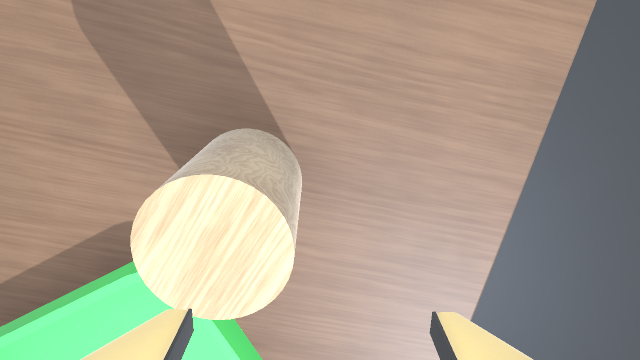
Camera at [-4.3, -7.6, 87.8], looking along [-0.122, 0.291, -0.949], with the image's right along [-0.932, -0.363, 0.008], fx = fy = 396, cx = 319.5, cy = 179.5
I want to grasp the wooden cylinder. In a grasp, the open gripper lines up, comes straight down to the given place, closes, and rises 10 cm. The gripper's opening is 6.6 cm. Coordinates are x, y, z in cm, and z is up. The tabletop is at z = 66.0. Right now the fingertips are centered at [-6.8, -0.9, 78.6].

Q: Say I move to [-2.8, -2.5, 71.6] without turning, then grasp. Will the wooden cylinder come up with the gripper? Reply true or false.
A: false

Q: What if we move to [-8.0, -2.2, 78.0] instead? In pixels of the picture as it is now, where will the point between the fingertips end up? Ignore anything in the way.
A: [369, 281]

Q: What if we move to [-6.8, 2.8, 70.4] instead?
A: [288, 269]

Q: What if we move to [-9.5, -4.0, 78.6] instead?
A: [450, 257]

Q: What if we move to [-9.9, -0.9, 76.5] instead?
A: [399, 306]

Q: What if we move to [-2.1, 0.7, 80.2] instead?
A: [105, 353]

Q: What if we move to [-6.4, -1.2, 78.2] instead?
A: [304, 296]
